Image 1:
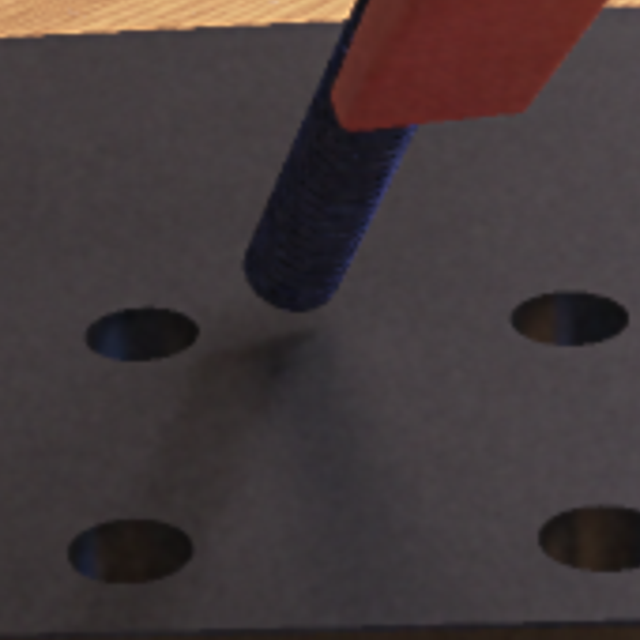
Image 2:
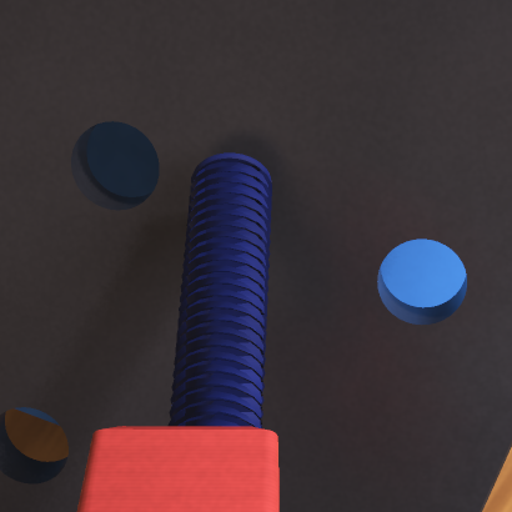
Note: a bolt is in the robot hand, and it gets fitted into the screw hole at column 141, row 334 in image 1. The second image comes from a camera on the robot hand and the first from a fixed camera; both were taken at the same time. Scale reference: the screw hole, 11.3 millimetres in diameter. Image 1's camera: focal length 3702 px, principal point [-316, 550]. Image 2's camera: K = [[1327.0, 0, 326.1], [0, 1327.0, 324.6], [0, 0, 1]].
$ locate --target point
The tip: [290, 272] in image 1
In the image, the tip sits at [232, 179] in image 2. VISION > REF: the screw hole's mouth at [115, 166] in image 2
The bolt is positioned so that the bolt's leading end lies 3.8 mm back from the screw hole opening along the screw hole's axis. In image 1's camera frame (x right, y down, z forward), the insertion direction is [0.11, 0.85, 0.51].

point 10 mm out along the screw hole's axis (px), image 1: [136, 243]
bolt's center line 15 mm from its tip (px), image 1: [329, 188]
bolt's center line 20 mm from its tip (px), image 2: [223, 307]
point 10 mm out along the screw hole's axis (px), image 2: [94, 183]
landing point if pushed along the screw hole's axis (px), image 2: [237, 173]
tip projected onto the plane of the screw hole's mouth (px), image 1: [291, 306]
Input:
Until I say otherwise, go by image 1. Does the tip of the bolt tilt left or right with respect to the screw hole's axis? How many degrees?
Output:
14° left
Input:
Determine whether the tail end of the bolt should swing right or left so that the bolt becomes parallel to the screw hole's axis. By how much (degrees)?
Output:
14° left
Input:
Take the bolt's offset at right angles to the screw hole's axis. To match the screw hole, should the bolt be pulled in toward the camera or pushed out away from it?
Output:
Pulled in
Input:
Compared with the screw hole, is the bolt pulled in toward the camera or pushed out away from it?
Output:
Pushed out
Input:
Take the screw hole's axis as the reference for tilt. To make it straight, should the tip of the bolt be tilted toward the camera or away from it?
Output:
The tip should be tilted 31° toward the camera.
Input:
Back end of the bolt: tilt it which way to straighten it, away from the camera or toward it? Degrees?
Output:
Away from the camera, 31°
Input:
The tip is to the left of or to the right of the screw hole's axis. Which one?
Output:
right
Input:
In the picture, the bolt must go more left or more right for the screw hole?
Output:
More left
